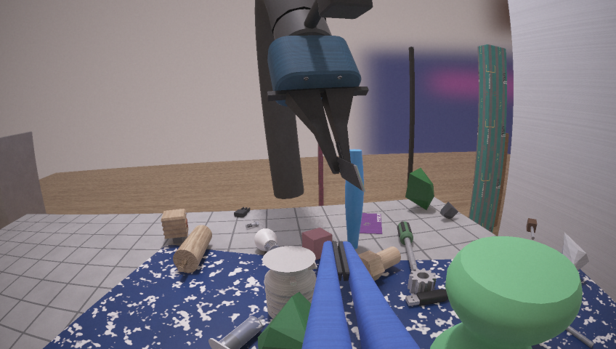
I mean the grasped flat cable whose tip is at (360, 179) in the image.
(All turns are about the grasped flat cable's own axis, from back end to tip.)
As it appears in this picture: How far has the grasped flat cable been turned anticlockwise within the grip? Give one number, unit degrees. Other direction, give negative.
+17.9
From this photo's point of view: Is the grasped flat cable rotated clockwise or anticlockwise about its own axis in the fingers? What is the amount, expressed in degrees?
Anticlockwise, 17.9°
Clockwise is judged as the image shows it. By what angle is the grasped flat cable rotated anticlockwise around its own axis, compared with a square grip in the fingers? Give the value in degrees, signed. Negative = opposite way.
+17.9
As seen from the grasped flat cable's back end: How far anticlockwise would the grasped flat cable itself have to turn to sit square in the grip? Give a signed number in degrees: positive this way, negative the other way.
+17.9
